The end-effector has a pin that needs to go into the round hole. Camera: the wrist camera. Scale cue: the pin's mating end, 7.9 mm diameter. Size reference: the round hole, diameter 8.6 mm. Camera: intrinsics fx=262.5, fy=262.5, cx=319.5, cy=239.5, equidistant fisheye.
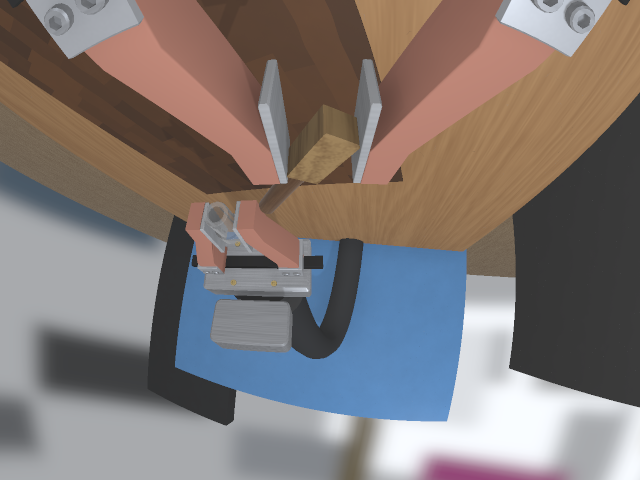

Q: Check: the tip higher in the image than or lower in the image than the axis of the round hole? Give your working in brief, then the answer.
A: Tip at (266, 206), round hole at (215, 213)
Gap along the axis ≈ 10.4 mm
Pushed straight in, it lands at (270, 214)
Its miss has a component of 2.2 px toward the bottom of the picture
Scale that way ≈ 1.87 px/mm
Offset = 2.2 / 1.87 = 1.2 mm
Final answer: Lower

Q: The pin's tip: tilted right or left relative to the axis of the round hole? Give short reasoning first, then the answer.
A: Tip at (266, 206)
50 mm back along its center line: (319, 148)
If it were straight, that would be at (234, 140)
The difference has a component of 81.9 px right
At about 3.4 px/mm, that's 81.9 / 3.4 = 24.1 mm
Its rear end leans asin(24.1 / 50) = 29° that way, so its tip points left
Final answer: Left

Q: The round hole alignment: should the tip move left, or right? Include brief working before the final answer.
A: Tip at (266, 206), round hole at (215, 213)
Gap along the axis ≈ 10.4 mm
Pushed straight in, it lands at (270, 214)
Its miss has a component of 55.8 px right
Scale that way ≈ 1.88 px/mm
Offset = 55.8 / 1.88 = 29.7 mm
Final answer: Left
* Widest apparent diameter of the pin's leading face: 14 px
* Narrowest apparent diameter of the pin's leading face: 12 px
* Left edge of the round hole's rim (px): (208, 214)
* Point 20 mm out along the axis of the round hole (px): (199, 198)
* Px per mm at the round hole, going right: 1.7
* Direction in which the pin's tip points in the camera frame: [-0.48, 0.24, 0.84]
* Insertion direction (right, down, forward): [0.00, 0.27, 0.96]
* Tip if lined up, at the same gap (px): (207, 206)
